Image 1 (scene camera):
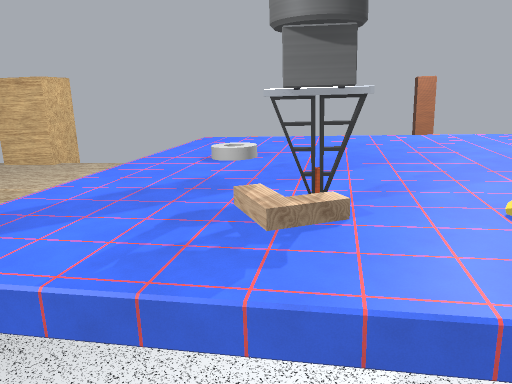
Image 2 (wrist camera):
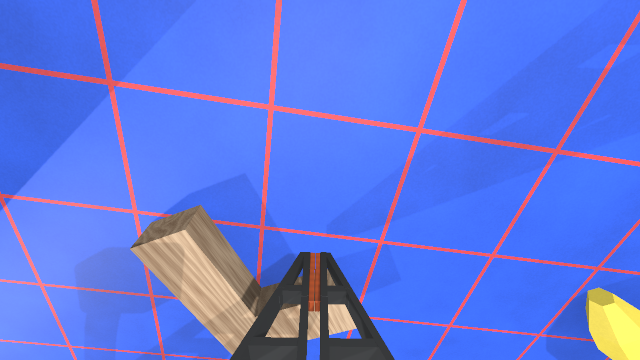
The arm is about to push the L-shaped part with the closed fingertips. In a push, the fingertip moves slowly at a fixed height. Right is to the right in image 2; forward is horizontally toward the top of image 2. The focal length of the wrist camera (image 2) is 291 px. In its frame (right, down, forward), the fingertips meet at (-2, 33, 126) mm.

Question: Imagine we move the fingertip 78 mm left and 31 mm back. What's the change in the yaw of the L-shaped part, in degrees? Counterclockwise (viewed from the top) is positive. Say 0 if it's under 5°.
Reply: 55

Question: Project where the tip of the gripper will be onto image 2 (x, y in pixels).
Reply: (155, 303)

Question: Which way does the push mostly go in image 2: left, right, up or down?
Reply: left

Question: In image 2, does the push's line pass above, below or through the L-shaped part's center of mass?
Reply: Above it

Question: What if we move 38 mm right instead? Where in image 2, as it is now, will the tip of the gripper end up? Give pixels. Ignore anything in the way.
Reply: (402, 256)

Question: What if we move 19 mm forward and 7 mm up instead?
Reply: (314, 233)

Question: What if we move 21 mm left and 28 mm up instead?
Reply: (253, 316)

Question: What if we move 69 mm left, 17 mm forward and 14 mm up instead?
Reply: (124, 248)

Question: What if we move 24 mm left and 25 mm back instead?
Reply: (264, 296)
